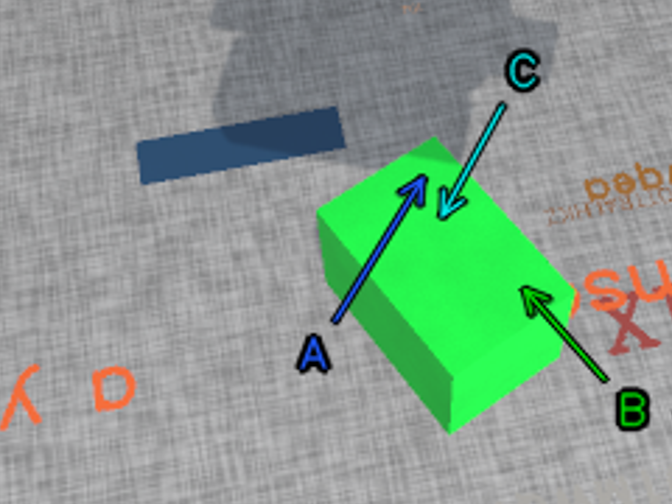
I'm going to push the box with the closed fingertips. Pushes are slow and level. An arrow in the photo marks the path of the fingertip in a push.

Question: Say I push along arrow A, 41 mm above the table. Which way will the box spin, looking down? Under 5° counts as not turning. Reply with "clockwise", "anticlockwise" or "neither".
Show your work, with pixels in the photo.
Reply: The push goes from [335, 320] to [422, 179].
In the photo, it goes mostly up.
The center of mass is at [441, 286]. Projected to the push's height, it's at [443, 257].
The push's line passes left of the center of mass.
Pushing up, left of the center of mass, turns it clockwise.
Answer: clockwise
